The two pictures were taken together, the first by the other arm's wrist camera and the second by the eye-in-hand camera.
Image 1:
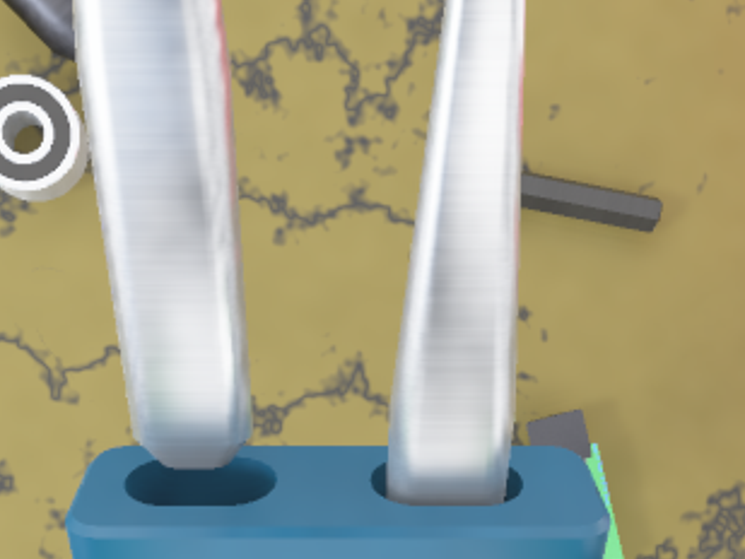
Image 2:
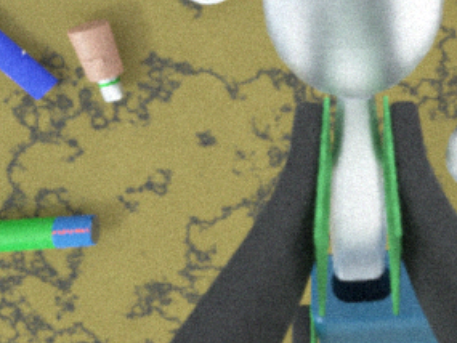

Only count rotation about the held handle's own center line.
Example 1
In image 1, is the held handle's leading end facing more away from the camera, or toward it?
away
